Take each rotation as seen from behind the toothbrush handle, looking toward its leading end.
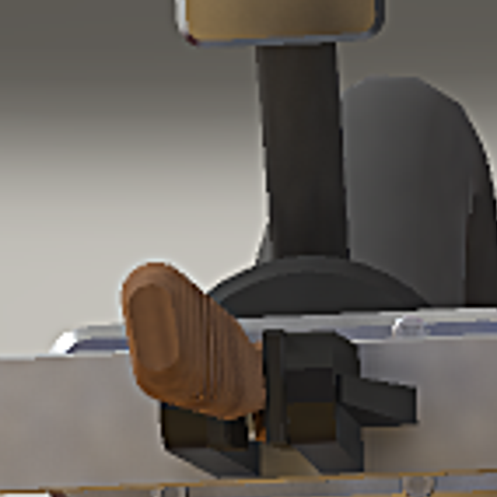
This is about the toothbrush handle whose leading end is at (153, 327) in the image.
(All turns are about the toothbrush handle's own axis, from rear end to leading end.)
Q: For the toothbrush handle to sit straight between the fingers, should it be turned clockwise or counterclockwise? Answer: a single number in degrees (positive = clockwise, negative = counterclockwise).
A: -9
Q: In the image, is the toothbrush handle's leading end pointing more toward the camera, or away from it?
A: Toward
